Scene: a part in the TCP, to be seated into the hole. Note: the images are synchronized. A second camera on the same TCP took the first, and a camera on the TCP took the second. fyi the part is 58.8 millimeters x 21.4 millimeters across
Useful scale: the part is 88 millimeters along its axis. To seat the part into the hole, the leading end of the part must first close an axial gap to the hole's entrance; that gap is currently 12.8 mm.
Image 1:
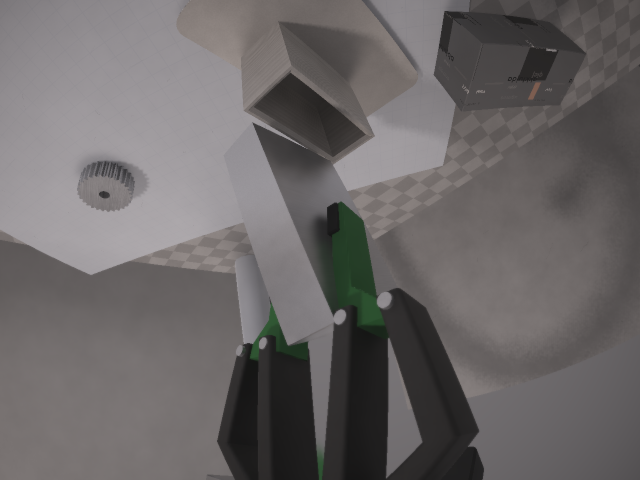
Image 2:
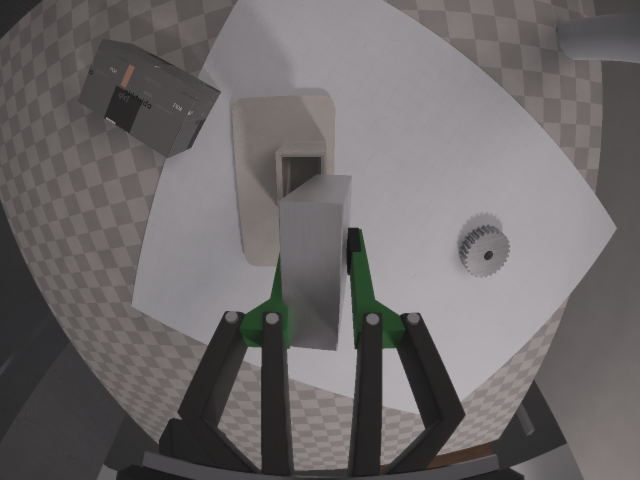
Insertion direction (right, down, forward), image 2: [0.01, -0.44, 0.90]
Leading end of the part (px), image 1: (282, 157)
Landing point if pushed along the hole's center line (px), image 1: (279, 139)
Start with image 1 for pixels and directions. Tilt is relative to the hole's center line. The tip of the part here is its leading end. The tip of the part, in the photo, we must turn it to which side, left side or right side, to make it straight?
right
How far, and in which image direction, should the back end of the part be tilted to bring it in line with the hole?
10° to the left
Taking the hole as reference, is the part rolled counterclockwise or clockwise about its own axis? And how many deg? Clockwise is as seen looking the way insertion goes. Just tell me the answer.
0°
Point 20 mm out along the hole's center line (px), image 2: (299, 215)
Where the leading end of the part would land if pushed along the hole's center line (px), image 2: (332, 214)
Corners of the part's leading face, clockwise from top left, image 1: (251, 121), (330, 160), (304, 183), (223, 154)
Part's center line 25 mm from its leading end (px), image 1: (299, 194)
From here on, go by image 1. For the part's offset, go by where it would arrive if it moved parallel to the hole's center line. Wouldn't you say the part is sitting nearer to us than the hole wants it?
No
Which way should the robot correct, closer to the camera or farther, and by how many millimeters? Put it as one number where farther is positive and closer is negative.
-6 mm
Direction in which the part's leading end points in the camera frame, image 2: [0.13, -0.31, 0.94]
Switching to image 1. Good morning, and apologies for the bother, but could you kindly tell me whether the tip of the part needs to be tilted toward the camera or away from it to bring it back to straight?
Away
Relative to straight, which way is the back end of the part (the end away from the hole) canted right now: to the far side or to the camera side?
Far side
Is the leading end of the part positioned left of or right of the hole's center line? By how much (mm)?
Left, 21 mm
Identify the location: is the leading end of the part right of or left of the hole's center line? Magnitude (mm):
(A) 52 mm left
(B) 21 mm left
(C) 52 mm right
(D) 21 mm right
B
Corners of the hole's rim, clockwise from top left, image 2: (281, 157), (320, 157), (320, 246), (285, 246)
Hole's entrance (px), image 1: (315, 123)
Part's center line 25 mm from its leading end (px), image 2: (329, 232)
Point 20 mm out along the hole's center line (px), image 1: (324, 150)
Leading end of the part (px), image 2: (333, 221)
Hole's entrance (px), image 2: (301, 204)
